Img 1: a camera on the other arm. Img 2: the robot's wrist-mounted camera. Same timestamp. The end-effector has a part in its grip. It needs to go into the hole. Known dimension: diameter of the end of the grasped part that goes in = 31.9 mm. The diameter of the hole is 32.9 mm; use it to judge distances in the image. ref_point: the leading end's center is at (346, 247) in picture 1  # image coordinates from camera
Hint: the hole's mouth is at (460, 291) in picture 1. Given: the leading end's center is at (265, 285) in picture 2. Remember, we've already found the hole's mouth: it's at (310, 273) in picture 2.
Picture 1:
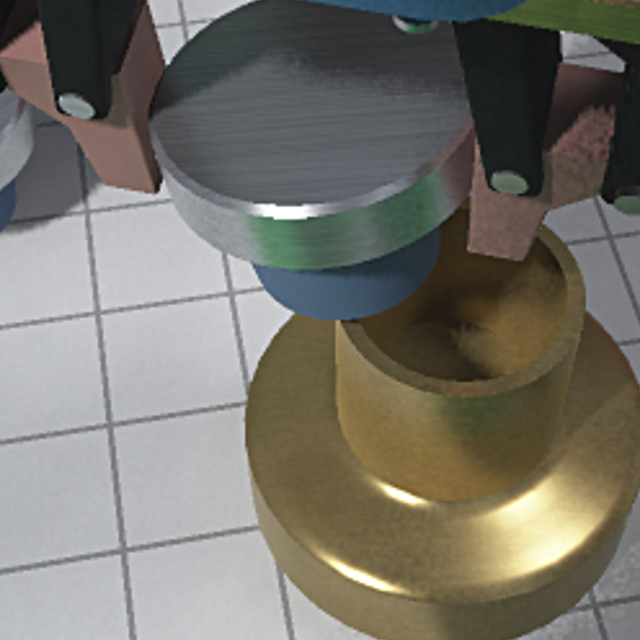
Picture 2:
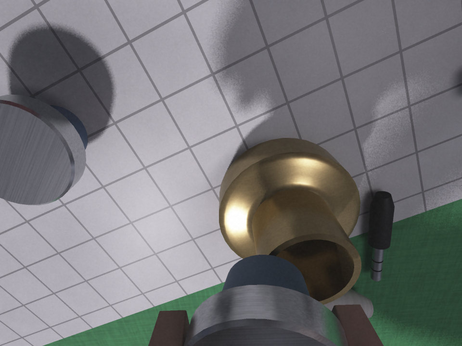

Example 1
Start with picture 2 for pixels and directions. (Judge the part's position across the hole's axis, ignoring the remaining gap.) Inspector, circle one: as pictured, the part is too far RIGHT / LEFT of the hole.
Left
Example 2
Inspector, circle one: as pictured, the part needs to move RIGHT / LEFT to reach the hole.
Right
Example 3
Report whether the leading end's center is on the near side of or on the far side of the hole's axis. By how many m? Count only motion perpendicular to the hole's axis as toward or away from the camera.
0.005 m to the near side
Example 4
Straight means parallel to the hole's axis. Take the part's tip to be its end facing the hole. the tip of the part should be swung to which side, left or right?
left
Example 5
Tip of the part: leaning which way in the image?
Right
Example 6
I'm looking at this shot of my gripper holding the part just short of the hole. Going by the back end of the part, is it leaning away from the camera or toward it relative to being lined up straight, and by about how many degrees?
Toward the camera, 4°
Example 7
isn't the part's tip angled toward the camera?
no
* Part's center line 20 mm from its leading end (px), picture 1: (326, 150)
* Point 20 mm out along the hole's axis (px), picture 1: (469, 204)
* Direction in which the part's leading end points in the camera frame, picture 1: [0.10, 0.59, 0.80]
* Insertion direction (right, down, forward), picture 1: [-0.03, 0.55, 0.84]
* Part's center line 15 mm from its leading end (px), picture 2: (264, 323)
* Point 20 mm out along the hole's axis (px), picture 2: (328, 323)
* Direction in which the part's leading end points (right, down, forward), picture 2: [0.12, -0.42, 0.90]
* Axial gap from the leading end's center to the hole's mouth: 0.005 m
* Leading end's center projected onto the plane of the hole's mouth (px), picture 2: (263, 274)
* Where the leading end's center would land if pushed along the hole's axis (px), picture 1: (346, 267)
